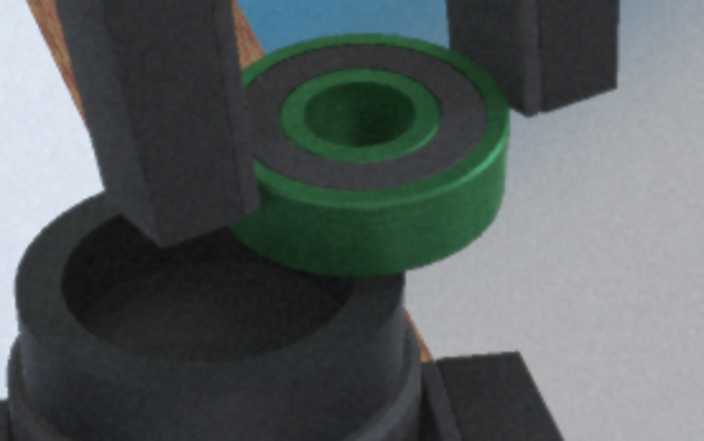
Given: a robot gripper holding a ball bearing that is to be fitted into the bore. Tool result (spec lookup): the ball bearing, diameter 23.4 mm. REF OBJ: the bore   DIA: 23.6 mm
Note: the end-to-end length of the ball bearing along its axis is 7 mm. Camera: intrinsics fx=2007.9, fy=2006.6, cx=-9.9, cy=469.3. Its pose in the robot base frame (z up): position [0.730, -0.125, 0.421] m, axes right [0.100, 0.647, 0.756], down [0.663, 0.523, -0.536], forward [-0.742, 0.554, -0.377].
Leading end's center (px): [357, 184]
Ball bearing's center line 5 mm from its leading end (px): [358, 134]
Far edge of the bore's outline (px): [210, 192]
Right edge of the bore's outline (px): [356, 269]
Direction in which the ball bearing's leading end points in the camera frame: [0.11, 0.70, 0.70]
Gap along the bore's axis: 2.6 mm
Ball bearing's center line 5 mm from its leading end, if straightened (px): [358, 131]
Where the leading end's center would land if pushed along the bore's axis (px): [357, 210]

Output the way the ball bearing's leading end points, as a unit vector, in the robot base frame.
[-0.05, 0.83, -0.56]

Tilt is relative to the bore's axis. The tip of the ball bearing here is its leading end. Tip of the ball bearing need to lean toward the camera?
Yes

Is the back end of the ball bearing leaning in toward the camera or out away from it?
toward

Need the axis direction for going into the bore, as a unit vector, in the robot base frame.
[0.04, 0.82, -0.57]

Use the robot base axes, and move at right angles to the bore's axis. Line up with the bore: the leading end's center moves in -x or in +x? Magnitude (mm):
+x, 5.8 mm

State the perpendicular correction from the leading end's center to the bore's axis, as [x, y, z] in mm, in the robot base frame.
[5.8, -7.9, -11.0]

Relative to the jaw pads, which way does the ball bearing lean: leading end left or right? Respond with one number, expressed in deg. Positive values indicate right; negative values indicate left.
0

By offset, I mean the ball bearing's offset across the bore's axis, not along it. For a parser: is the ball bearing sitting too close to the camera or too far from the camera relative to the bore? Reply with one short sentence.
It is too far from the camera.

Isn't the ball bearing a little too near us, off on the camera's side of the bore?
No
